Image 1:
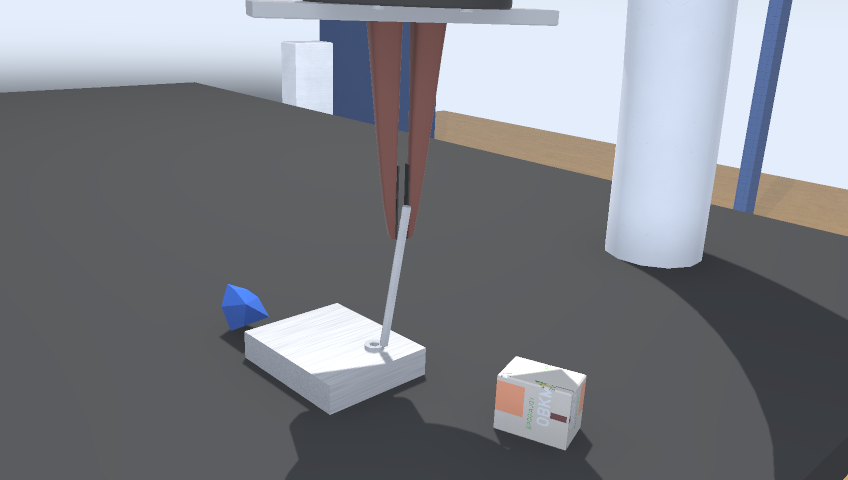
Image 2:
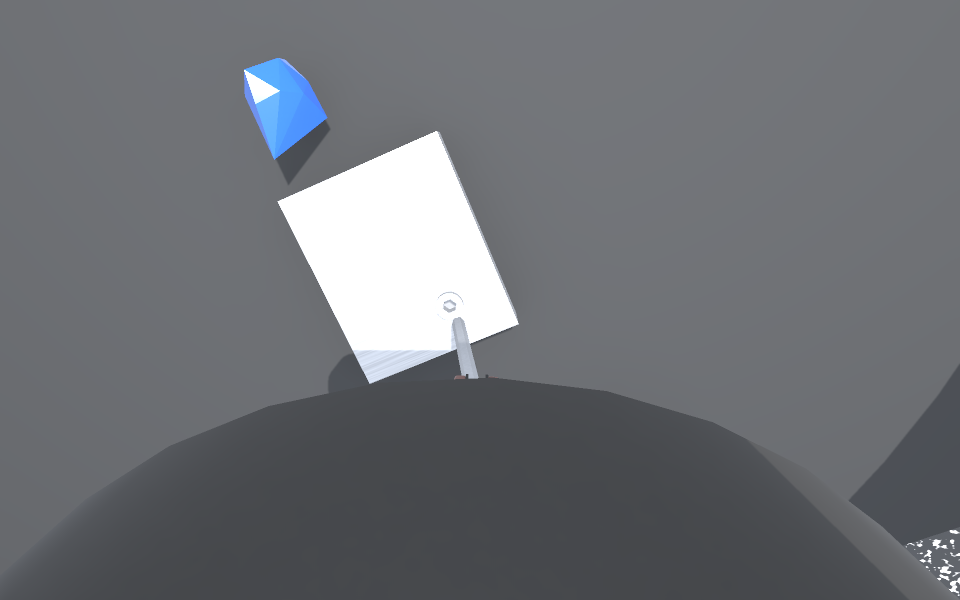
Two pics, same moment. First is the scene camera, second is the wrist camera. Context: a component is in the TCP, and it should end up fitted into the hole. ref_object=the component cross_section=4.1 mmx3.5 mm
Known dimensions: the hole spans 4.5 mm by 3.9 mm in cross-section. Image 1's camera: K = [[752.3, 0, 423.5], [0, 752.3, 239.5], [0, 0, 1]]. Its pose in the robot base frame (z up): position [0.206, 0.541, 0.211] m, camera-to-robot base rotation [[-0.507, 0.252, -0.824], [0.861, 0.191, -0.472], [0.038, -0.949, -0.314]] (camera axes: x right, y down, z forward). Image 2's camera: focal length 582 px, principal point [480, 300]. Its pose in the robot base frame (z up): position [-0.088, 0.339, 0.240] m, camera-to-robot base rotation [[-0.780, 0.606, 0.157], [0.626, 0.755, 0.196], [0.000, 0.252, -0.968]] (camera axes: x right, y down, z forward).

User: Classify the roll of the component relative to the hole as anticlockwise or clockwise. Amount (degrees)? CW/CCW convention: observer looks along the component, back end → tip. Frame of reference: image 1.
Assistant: 8° clockwise
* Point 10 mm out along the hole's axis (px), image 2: [447, 315]
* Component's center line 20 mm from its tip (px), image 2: [463, 346]
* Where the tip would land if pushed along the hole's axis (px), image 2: [458, 321]
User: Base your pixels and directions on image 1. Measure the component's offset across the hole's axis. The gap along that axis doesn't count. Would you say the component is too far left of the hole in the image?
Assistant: No
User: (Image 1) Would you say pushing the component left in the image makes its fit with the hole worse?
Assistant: No
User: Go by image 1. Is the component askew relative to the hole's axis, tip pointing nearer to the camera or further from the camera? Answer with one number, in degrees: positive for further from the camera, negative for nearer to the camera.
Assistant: 1
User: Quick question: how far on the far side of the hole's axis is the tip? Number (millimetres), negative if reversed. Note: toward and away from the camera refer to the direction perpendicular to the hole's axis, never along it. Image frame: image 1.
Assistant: -3.8
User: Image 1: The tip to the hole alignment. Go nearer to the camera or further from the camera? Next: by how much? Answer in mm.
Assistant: 3.8 mm further
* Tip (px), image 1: [383, 345]
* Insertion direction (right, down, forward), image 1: [-0.04, 0.95, 0.31]
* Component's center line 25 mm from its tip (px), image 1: [392, 294]
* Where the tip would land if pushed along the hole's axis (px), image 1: [383, 347]
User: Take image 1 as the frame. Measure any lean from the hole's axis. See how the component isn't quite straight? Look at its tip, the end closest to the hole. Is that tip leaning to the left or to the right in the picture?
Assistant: Left
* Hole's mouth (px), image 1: [374, 343]
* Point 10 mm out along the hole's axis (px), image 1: [374, 323]
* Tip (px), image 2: [458, 322]
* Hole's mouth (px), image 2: [449, 306]
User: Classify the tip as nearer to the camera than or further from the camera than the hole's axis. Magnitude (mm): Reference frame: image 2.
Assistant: 4.4 mm further
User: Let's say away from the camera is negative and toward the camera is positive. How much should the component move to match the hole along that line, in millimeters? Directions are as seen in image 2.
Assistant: +4.4 mm
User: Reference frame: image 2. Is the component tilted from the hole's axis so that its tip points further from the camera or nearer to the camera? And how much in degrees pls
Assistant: 3° nearer
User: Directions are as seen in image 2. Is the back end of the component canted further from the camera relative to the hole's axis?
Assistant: Yes
